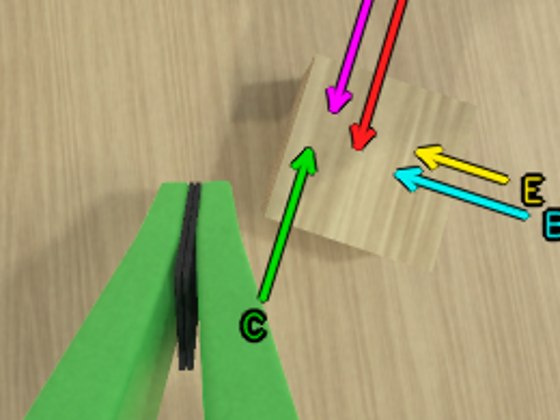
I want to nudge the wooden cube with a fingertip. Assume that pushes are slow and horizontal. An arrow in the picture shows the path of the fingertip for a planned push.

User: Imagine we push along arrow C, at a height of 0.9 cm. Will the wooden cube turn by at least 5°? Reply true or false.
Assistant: true
